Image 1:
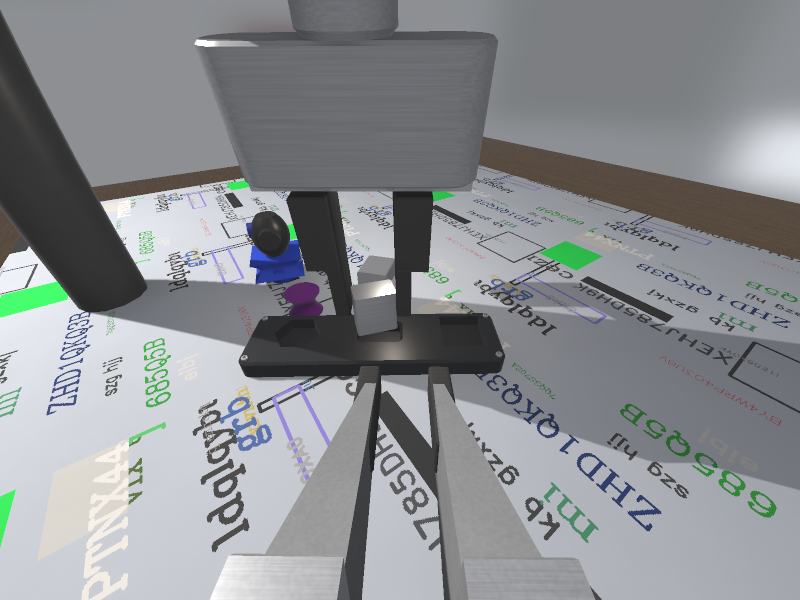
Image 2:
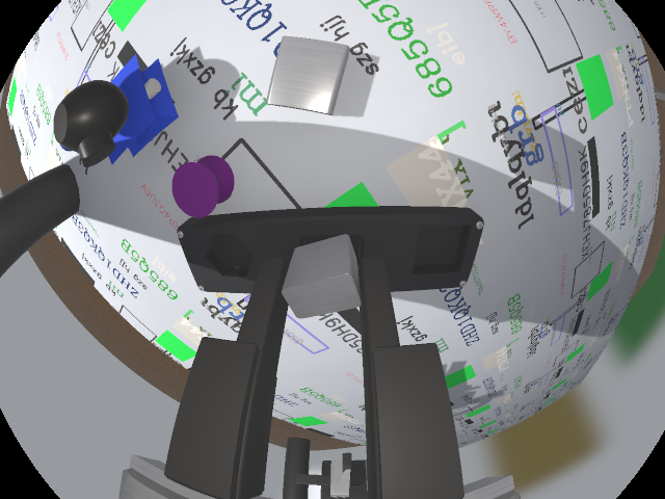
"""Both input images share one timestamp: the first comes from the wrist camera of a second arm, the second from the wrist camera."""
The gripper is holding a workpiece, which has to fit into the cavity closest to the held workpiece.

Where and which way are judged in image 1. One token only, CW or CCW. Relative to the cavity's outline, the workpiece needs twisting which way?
CW
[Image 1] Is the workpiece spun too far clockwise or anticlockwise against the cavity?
anticlockwise
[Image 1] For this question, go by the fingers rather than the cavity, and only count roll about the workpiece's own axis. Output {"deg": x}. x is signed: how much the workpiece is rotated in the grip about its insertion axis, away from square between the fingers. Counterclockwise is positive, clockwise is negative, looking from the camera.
{"deg": 17.2}
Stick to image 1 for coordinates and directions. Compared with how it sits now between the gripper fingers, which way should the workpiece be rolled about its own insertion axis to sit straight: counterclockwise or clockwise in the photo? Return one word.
clockwise
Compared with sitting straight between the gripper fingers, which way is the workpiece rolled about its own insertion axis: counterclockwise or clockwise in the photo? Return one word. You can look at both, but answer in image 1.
counterclockwise
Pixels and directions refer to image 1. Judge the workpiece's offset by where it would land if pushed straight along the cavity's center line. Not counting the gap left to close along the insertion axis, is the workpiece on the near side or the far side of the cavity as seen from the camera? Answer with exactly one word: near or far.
far
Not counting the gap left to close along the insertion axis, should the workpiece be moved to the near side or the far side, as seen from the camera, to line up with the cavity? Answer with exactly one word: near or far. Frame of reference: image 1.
near
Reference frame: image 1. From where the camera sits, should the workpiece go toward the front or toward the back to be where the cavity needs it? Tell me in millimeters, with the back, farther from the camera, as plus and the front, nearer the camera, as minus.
-2.6 mm
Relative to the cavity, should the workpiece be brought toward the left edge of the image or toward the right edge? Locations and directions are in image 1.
It should be brought toward the right edge.
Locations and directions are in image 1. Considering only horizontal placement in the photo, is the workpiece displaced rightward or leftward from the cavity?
It's displaced leftward.
